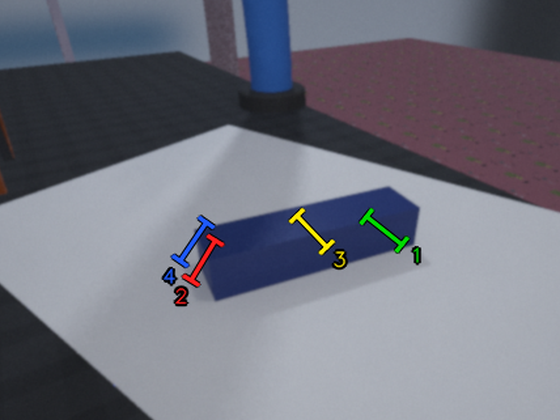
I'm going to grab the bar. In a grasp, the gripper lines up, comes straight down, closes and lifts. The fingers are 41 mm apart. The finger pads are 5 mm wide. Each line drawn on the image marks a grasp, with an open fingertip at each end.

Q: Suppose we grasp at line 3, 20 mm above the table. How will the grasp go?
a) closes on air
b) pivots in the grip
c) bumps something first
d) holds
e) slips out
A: d
